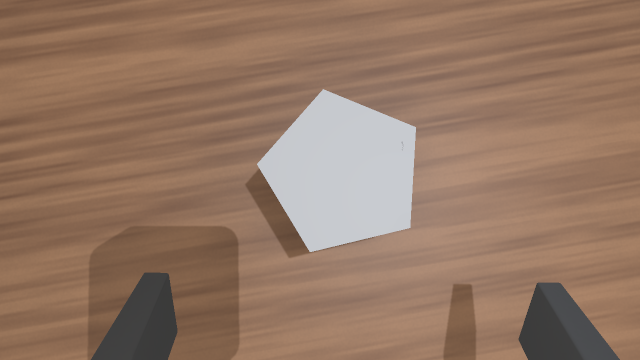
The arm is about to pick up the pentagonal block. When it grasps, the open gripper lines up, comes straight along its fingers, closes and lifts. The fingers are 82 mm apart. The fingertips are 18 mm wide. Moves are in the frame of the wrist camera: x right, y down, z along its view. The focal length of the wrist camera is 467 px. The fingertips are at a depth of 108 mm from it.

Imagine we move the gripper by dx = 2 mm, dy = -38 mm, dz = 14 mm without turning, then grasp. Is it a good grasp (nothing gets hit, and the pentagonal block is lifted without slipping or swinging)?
Yes
